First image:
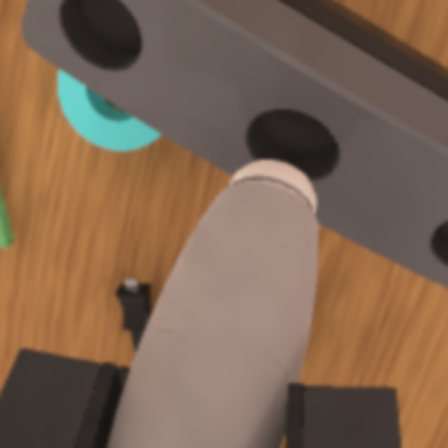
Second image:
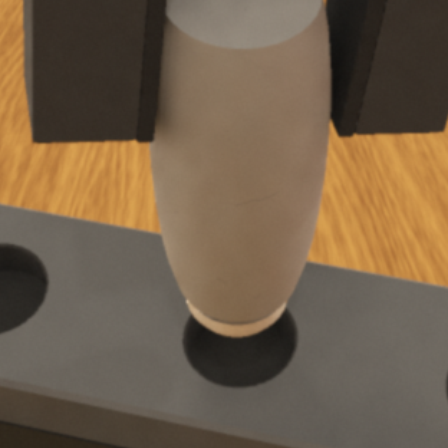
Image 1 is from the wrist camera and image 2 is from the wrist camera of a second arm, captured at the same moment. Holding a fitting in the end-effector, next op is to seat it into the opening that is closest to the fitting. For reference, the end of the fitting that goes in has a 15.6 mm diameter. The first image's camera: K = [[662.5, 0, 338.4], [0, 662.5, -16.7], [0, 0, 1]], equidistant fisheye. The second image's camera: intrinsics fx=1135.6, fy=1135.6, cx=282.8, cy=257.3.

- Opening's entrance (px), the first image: [291, 147]
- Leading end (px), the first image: [275, 187]
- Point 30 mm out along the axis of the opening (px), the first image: [242, 267]
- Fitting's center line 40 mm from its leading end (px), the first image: [213, 383]
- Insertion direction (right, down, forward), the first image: [0.21, -0.45, 0.87]
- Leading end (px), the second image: [236, 299]
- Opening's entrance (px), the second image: [240, 337]
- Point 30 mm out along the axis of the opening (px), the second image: [230, 225]
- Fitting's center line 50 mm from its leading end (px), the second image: [240, 64]
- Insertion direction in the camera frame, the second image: [0.02, 0.58, 0.82]
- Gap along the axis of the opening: 11.2 mm
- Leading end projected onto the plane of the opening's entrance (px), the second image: [240, 337]
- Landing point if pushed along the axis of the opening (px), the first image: [291, 147]
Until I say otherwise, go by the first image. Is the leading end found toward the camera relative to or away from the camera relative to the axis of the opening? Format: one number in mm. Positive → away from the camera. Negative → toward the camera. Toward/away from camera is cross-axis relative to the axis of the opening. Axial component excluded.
0.0
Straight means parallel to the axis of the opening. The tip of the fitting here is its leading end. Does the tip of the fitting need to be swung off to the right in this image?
Yes.
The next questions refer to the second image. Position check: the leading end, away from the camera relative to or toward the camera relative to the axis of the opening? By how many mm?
0.0 mm
